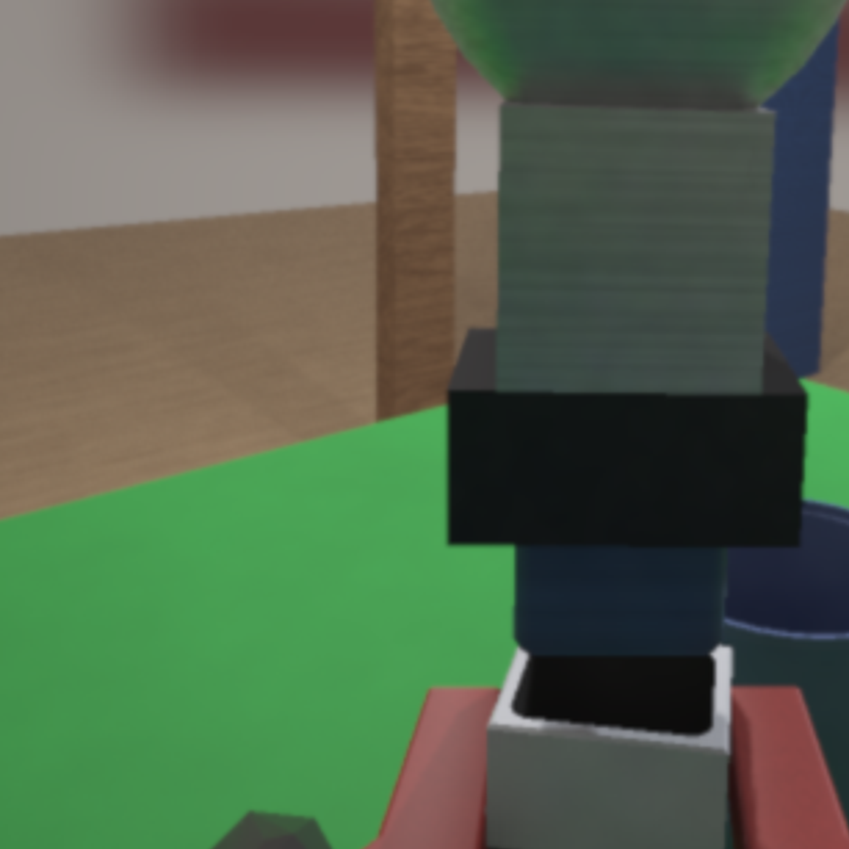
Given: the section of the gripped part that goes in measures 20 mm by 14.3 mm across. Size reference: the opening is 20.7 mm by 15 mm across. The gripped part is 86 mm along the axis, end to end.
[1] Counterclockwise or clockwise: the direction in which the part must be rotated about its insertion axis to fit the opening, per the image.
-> clockwise
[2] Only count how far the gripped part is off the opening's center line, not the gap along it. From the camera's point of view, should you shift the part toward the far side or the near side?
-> The far side
